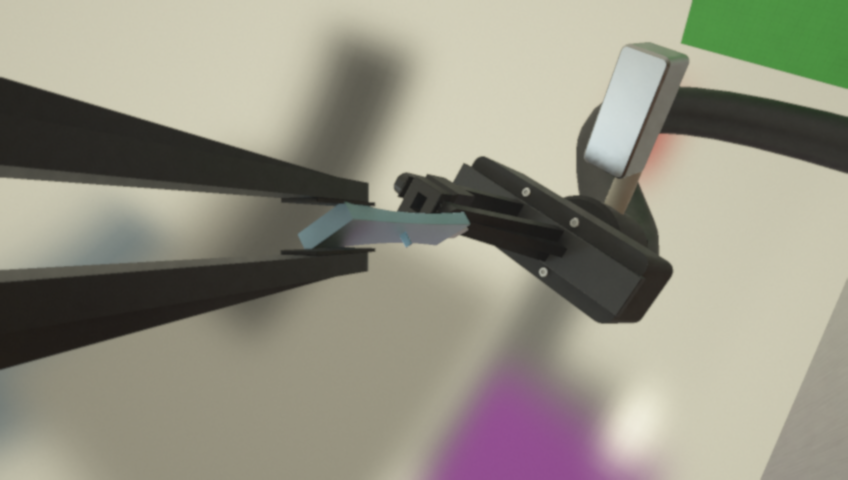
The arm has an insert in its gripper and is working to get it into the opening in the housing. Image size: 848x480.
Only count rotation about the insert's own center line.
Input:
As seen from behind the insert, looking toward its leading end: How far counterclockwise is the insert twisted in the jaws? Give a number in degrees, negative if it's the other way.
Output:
31
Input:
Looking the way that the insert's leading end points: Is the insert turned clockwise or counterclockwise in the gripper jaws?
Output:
Counterclockwise
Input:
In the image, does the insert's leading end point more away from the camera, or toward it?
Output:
Away
